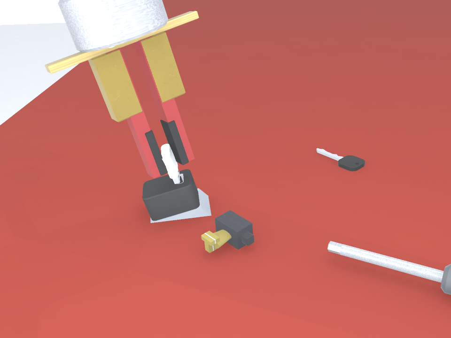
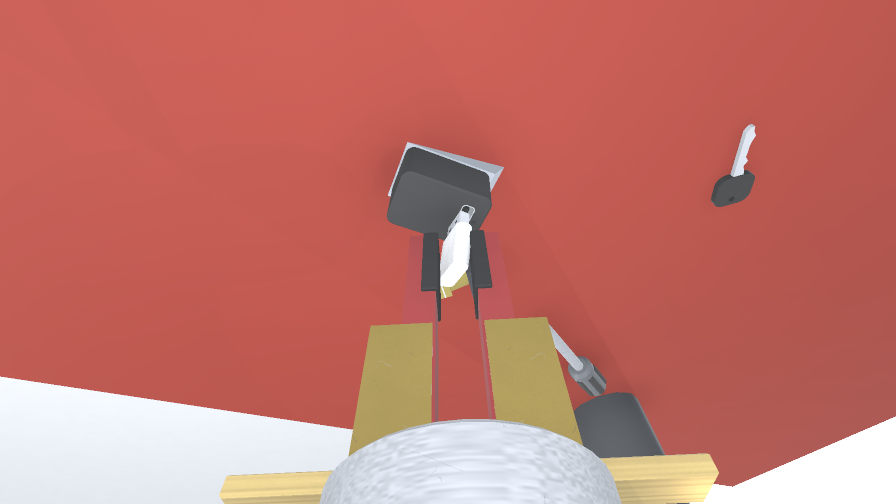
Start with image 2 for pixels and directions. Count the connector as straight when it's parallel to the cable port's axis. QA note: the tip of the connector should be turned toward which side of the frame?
Left
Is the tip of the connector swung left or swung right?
It's swung right.
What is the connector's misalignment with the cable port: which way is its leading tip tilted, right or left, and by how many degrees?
Right, 5 degrees
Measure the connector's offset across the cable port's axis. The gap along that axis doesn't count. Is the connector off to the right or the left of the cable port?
It's off to the left.
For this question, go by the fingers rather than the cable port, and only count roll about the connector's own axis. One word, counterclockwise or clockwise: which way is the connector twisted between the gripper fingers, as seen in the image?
clockwise
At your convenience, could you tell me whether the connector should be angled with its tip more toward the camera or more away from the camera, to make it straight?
Away
